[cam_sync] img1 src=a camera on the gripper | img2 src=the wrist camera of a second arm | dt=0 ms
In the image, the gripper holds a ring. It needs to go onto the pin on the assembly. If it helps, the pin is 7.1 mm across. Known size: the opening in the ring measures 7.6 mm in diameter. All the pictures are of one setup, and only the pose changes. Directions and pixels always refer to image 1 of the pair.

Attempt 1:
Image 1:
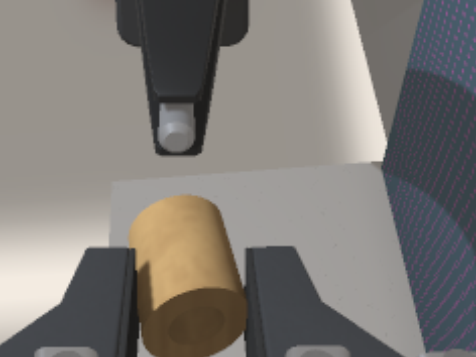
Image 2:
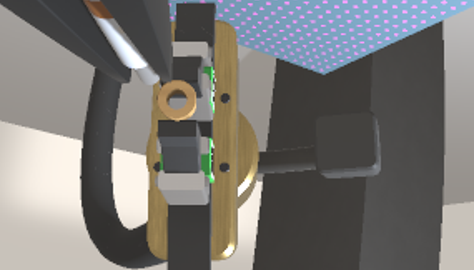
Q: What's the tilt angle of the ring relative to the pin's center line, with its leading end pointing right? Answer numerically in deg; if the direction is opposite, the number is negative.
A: -11.7

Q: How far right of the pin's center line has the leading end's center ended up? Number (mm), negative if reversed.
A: 0.2

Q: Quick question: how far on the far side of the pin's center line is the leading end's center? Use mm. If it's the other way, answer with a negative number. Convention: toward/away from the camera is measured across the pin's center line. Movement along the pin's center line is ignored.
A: -4.8
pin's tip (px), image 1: [176, 141]
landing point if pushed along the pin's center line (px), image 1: [177, 121]
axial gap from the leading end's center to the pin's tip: 26.1 mm

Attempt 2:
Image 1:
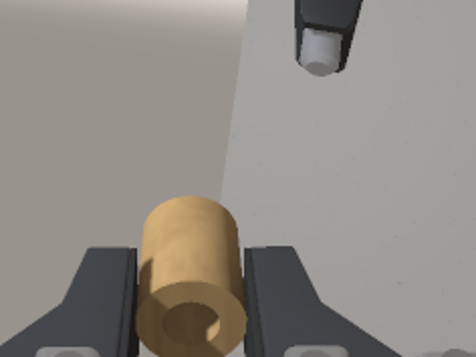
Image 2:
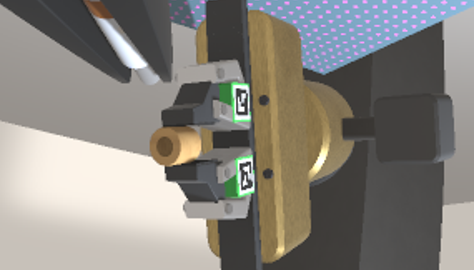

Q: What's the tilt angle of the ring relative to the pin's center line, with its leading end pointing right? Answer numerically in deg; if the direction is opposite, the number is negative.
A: -13.1

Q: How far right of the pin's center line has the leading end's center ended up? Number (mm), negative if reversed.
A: -15.9

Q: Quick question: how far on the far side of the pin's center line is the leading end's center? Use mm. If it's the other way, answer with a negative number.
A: 1.3
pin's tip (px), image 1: [318, 69]
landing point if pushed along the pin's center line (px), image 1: [233, 54]
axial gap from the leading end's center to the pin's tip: 33.0 mm

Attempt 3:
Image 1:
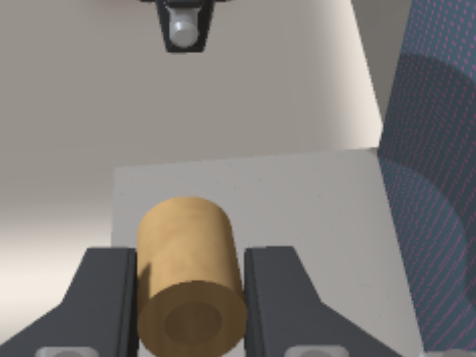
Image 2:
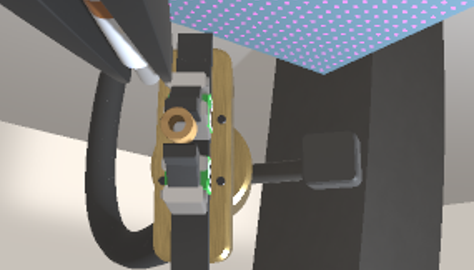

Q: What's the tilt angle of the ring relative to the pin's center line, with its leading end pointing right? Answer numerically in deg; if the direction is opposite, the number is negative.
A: -4.5

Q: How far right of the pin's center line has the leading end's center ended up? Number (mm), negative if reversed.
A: 0.2

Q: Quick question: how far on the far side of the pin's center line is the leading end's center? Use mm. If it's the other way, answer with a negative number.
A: 0.0
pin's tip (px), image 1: [183, 37]
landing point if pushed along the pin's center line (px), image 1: [184, 37]
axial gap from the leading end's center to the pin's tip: 59.9 mm
